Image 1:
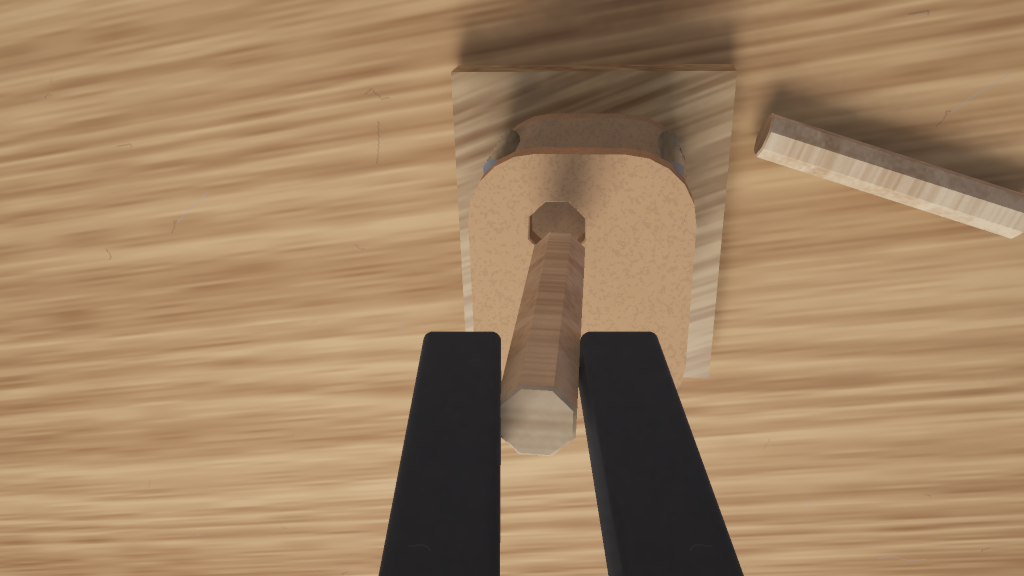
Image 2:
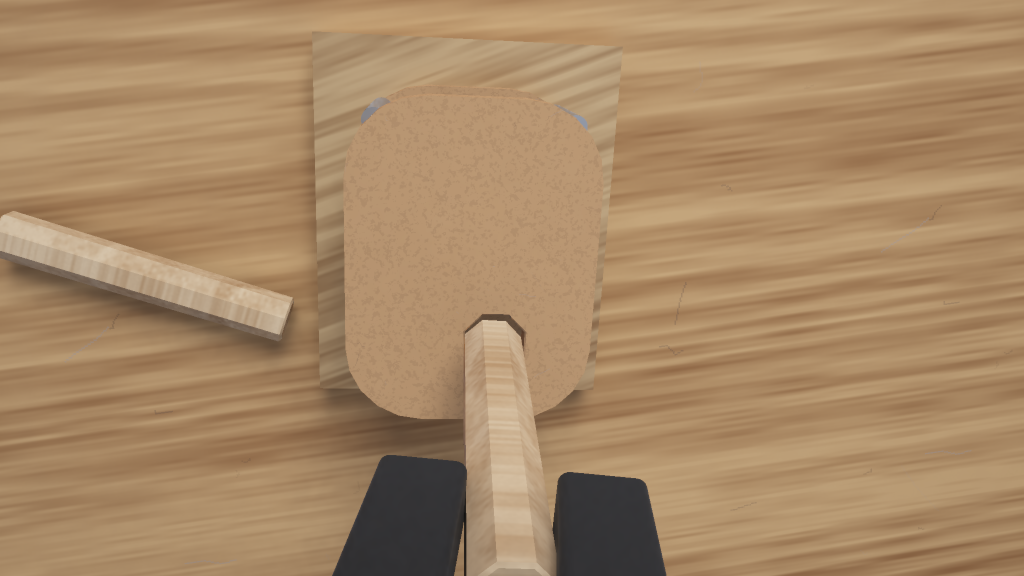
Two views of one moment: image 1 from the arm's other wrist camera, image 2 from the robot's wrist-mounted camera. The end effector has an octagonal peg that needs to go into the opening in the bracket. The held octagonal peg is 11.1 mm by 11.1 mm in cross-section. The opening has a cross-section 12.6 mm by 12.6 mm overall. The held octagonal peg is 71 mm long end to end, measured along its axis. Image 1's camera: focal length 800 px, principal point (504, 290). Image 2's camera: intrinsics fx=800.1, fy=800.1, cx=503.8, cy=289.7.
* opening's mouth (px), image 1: (556, 228)
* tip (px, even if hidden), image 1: (559, 256)
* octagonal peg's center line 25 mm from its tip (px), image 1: (553, 298)
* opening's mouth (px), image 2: (494, 343)
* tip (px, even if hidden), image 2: (492, 345)
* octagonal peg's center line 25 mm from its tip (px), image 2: (497, 407)
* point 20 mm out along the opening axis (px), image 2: (502, 382)
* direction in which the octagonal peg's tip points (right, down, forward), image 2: [-0.05, -0.36, 0.93]
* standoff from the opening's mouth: 8.7 mm
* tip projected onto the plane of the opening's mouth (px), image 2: (488, 330)
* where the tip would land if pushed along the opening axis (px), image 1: (562, 241)

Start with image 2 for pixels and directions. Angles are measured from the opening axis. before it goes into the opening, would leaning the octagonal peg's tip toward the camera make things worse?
yes

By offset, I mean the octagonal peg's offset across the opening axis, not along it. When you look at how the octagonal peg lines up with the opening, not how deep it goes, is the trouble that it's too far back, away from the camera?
No

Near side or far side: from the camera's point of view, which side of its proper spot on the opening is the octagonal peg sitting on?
Near side

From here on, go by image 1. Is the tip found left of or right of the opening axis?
right

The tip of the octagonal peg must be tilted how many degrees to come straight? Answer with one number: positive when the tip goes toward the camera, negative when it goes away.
+4.2°

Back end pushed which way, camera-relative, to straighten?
Away from the camera.
